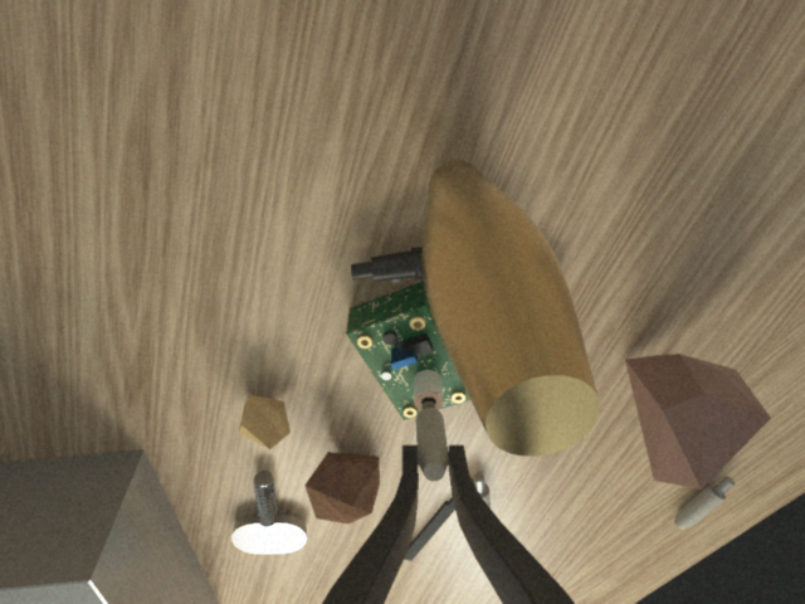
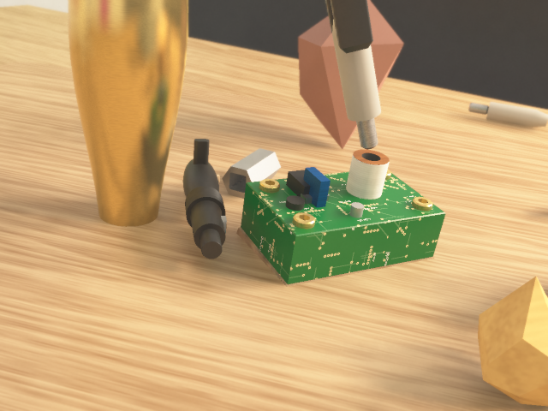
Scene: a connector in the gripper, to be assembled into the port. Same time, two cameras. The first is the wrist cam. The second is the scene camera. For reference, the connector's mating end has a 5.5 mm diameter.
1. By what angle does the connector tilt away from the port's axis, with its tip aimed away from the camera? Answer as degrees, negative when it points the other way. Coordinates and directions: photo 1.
20

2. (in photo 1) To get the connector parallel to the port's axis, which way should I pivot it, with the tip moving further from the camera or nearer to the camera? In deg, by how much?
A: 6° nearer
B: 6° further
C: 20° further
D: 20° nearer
D

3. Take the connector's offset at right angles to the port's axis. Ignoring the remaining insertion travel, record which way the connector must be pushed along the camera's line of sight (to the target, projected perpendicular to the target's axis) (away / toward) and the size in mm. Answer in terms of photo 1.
Away, 1.2 mm

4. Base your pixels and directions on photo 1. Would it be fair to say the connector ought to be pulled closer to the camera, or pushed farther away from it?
pushed
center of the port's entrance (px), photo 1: [428, 402]
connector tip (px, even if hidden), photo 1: [428, 406]
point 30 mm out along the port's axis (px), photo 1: [431, 465]
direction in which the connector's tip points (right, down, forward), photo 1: [0.00, -0.28, 0.96]
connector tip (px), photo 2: [369, 146]
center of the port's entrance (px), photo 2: [371, 157]
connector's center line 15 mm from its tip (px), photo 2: [362, 101]
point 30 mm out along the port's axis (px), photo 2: [391, 64]
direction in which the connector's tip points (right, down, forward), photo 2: [0.22, 0.85, 0.48]
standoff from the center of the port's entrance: 3.6 mm
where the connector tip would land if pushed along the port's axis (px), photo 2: [367, 156]
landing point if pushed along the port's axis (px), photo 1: [428, 399]

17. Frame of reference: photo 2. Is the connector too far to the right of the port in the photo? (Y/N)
N

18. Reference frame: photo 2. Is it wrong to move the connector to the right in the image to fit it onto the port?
No
